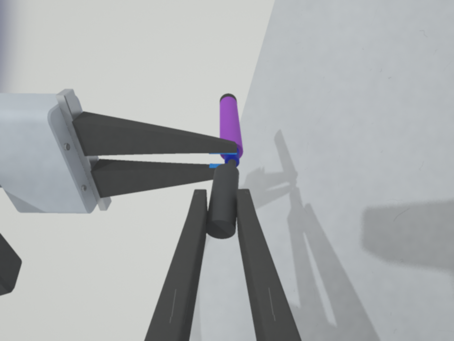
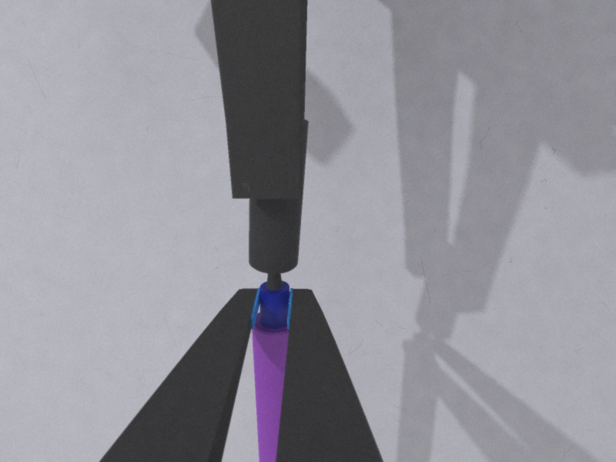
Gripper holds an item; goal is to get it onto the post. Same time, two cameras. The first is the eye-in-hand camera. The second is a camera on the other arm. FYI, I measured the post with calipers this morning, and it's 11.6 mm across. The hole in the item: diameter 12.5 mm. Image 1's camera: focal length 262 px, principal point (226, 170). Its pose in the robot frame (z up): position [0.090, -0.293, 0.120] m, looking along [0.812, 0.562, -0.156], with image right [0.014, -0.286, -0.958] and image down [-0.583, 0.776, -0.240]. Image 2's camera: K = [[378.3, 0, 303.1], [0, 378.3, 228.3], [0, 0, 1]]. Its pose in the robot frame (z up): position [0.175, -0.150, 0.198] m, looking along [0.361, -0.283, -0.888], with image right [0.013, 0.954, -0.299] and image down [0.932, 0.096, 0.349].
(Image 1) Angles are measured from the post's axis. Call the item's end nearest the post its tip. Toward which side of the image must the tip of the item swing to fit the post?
Left
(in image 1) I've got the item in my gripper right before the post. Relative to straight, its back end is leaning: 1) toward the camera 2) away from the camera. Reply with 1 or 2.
2
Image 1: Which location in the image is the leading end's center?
(226, 172)
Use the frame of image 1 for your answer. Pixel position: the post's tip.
(232, 170)
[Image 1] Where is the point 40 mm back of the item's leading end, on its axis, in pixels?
(221, 220)
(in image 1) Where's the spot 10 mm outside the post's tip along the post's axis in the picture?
(233, 179)
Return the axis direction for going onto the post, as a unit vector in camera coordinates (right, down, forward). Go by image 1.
[-0.02, -0.59, 0.81]
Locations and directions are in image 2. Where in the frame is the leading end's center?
(273, 261)
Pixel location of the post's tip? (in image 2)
(273, 263)
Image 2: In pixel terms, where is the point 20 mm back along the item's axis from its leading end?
(275, 205)
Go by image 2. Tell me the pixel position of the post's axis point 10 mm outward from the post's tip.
(273, 236)
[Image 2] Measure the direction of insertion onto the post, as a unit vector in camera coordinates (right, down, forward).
[0.00, 0.94, 0.33]
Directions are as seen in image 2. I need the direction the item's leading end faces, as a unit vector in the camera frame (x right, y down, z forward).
[-0.07, 0.91, 0.42]
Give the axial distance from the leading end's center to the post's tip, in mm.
2 mm
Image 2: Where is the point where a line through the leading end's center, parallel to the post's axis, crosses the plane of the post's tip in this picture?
(273, 268)
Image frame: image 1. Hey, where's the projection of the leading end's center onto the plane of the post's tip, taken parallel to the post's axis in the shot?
(226, 170)
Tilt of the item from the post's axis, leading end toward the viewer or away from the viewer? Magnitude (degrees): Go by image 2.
away, 6°
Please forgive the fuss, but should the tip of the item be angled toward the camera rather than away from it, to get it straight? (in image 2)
Yes
